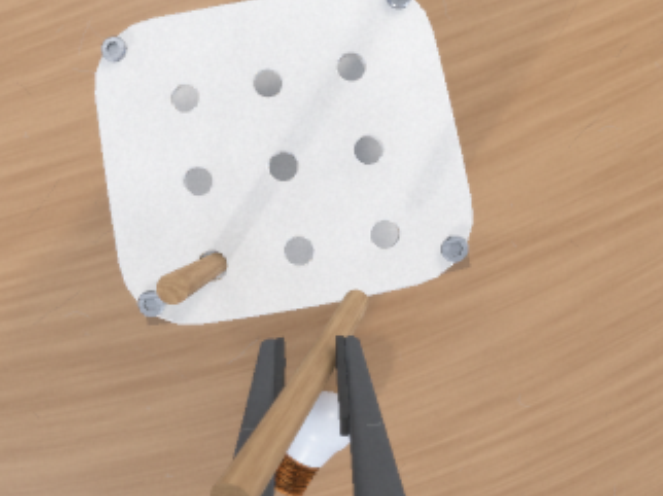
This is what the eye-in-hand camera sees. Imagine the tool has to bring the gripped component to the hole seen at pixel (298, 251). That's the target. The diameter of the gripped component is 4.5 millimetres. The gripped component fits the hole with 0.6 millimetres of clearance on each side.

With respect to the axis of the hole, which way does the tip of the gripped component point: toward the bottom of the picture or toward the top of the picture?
Up
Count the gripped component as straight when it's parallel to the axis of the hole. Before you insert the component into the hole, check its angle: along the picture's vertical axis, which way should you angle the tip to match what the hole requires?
Down
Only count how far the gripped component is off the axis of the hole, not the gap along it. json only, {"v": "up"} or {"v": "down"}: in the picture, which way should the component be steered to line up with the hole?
{"v": "up"}
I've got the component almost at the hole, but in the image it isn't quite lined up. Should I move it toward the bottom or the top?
top
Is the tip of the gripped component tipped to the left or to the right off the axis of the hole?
Right
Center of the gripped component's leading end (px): (356, 301)
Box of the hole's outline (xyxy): [283, 237, 313, 266]
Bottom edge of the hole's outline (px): (298, 266)
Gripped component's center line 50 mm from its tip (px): (265, 448)
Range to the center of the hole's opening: 13.6 cm
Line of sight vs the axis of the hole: 4°
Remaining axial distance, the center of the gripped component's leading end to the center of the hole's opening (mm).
Can't tell exactly when looking along the axis: about 10 to 24 mm. A side view would help.
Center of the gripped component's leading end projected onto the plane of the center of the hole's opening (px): (351, 292)
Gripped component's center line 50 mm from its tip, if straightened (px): (389, 361)
